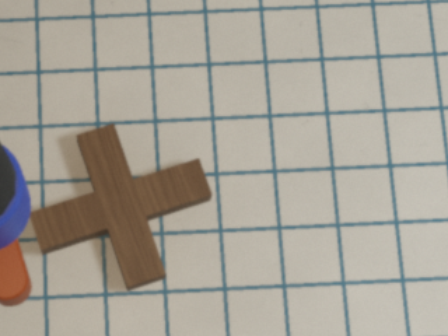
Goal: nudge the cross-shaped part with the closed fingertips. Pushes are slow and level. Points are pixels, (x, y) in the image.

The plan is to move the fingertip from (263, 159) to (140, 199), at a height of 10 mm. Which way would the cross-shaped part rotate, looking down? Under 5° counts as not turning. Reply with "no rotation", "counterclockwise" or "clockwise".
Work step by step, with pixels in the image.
In the image, it goes mostly left.
The center of mass is at (120, 206).
The push's line passes through the center of mass.
Pushing left, through the center of mass, slides it with almost no turn.
Answer: no rotation
